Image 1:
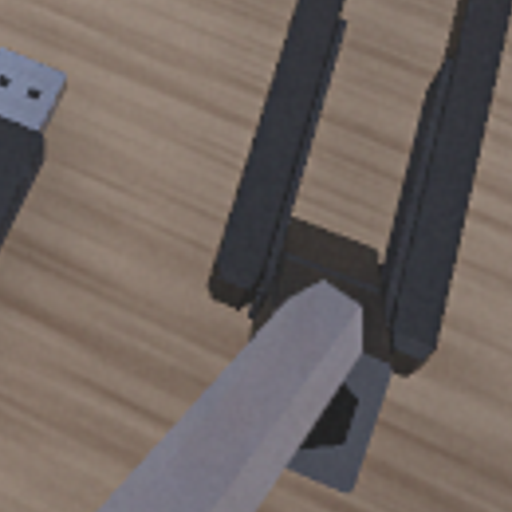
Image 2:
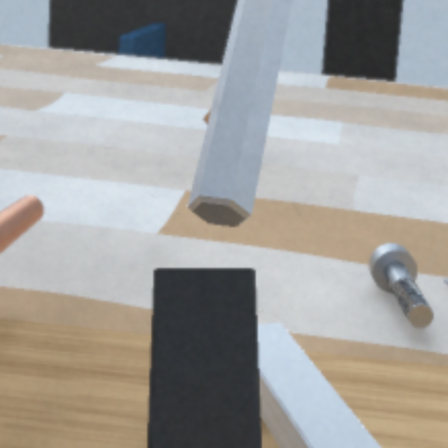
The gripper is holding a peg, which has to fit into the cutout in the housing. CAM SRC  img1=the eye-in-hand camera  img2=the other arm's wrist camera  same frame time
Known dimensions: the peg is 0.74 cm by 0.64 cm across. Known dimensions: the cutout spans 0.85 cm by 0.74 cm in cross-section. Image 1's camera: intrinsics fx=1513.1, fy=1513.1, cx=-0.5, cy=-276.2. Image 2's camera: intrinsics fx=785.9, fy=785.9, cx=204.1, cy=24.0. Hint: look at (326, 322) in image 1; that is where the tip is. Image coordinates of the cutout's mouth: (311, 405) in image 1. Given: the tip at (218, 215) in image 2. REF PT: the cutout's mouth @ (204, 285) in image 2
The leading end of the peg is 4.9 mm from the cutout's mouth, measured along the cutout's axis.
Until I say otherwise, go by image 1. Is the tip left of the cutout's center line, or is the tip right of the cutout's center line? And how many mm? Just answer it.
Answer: Right, 1.1 mm

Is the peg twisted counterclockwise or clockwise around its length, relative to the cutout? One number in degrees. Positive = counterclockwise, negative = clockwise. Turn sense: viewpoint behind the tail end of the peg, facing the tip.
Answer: 20

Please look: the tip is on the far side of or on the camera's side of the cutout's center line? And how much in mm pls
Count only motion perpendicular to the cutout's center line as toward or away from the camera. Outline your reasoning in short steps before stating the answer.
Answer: Image 1: tip at (326, 322), cutout at (311, 405)
Image 2: tip at (218, 215), cutout at (204, 285)
Let g be the gap along the axis, d the offset away from image 1's camera, and s the offset to the right in image 1
s ≈ 1.1 mm
In image 1 it looks -6.9 mm out along the axis: 0.36 g + 0.93 d - 0.01 s = -6.9
In image 2 it looks 7.4 mm out along the axis: 0.96 g - 0.28 d + 0.08 s = 7.4
Solving: g = 4.9 mm, d = -9.3 mm
So: Camera's side, 9.3 mm

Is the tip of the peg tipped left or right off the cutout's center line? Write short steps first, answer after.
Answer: Tip at (326, 322)
30 mm back along its center line: (230, 445)
If it were straight, that would be at (324, 469)
The difference has a component of 95.3 px left
At about 14.86 px/mm, that's 95.3 / 14.86 = 6.4 mm
Its tail end leans asin(6.4 / 30) = 12° that way, so its tip points right
So: Right
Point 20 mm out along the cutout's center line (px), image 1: (307, 506)
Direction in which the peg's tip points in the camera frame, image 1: [0.42, 0.07, 0.91]
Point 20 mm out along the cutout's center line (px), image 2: (204, 131)
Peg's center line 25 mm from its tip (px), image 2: (256, 38)
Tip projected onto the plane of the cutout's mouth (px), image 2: (218, 258)
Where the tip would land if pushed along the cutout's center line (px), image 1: (327, 303)
